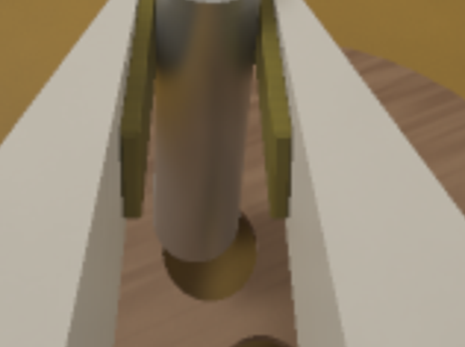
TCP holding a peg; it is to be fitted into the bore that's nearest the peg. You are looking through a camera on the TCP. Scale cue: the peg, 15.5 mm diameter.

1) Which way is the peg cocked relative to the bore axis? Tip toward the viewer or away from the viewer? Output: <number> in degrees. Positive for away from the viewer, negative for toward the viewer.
-7

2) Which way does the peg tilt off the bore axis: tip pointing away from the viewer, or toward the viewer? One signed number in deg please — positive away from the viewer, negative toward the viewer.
-7

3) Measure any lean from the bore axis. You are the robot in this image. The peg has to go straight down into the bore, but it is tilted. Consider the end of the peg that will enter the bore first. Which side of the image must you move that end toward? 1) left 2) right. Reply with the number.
2

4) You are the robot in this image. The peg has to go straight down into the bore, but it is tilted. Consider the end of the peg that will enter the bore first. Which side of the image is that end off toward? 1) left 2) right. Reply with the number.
1

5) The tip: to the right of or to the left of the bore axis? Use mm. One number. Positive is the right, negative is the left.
-2.5

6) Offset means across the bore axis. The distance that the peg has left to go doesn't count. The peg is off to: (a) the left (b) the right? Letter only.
a

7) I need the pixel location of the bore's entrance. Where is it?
[209, 246]

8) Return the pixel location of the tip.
[195, 217]

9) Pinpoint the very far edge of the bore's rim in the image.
[209, 197]

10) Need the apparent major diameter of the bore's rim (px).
104

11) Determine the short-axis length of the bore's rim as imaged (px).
95

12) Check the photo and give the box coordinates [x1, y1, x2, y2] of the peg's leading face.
[153, 177, 238, 262]

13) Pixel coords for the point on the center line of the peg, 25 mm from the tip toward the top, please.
[201, 122]

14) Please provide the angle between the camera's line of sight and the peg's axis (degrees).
32

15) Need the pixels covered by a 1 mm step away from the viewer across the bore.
5.8

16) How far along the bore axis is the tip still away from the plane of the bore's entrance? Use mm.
9.9 mm

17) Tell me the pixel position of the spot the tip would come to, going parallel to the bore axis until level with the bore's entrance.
[196, 244]
